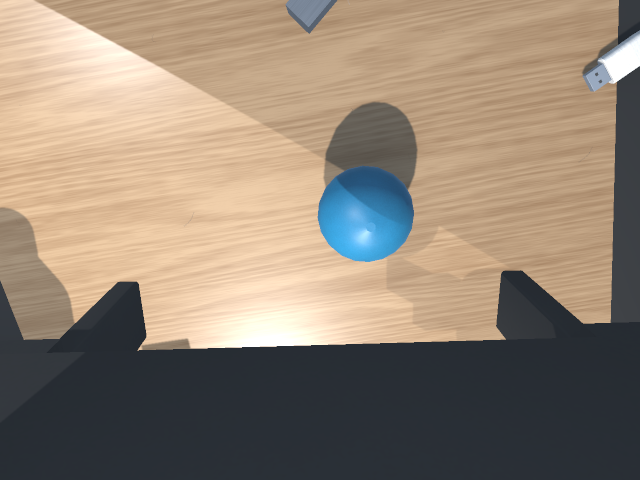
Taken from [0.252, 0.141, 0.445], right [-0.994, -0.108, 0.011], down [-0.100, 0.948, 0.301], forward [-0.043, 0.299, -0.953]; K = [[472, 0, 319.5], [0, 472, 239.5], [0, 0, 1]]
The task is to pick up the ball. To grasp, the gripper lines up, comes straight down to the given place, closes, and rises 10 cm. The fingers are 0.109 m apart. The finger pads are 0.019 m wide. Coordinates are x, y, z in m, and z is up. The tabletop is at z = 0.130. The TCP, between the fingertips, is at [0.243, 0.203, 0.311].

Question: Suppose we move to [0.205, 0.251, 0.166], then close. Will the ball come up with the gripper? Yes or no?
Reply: No

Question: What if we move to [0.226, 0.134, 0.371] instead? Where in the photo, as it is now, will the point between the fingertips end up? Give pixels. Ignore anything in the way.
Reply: [494, 63]

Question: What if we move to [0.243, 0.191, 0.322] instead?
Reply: [325, 283]

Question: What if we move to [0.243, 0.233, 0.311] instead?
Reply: [310, 386]

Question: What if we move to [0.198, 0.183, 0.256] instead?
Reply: [433, 213]

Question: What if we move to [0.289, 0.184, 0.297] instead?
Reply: [186, 219]

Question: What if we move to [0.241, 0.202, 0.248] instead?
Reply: [325, 241]
